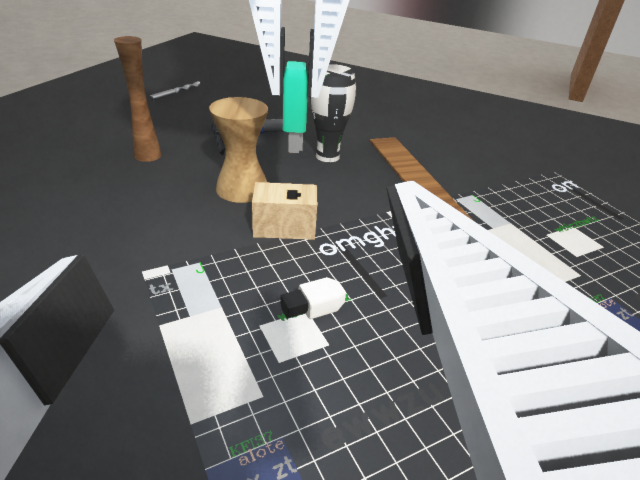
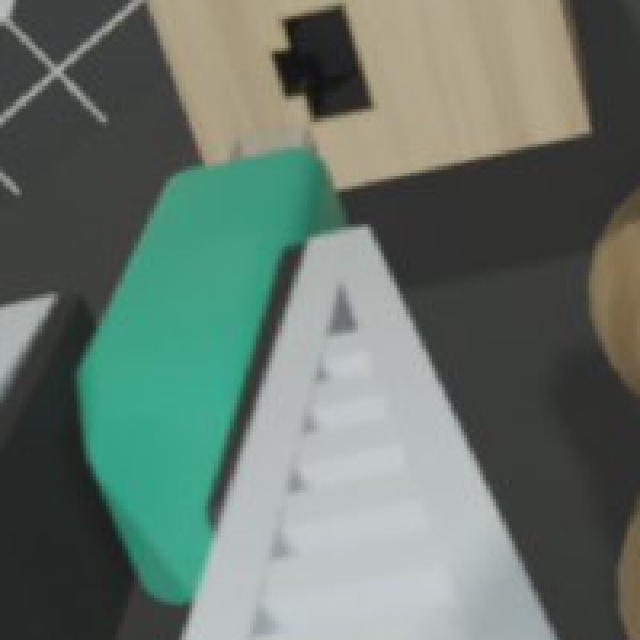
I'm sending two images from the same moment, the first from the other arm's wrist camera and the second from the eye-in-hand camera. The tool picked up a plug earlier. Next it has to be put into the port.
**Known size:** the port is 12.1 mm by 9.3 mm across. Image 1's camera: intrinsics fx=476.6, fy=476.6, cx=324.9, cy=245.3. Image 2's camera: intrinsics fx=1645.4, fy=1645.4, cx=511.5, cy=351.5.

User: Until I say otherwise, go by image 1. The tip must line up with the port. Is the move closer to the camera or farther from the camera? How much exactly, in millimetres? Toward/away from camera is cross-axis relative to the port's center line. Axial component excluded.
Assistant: 0.1 mm closer

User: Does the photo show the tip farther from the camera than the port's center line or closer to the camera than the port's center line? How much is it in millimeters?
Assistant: 0.1 mm farther

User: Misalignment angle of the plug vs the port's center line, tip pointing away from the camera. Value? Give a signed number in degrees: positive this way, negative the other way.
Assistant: 0
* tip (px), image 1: [293, 148]
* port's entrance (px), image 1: [292, 194]
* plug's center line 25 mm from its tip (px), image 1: [294, 111]
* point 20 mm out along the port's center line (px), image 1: [293, 168]
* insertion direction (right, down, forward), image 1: [-0.07, 0.79, 0.61]
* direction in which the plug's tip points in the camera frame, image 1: [-0.07, 0.79, 0.61]
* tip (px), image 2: [292, 186]
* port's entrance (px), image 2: [327, 64]
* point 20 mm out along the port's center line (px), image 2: [308, 129]
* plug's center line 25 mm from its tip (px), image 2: [255, 310]
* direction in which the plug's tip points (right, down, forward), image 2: [0.00, -0.48, 0.88]
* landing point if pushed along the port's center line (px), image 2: [328, 64]
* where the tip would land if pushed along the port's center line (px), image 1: [292, 194]
